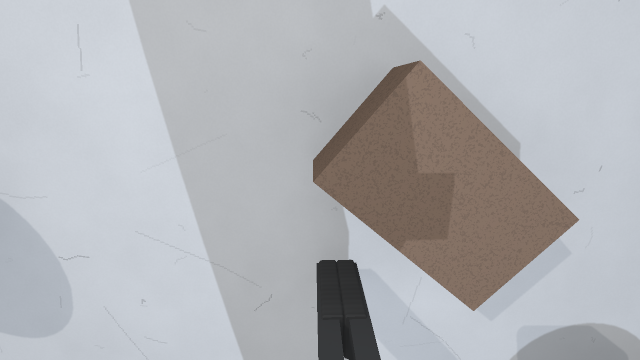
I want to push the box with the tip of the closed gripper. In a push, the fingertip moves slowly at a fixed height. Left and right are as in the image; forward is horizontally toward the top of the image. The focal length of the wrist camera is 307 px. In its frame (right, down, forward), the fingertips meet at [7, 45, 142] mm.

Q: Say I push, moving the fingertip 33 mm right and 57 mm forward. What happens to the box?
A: It slides, and turns clockwise by about 30° (seen from above).

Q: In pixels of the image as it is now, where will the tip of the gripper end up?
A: [419, 157]

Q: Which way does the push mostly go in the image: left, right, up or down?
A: up

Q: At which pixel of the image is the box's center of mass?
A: [432, 186]

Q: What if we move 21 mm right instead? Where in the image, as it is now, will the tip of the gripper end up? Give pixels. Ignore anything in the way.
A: [380, 277]
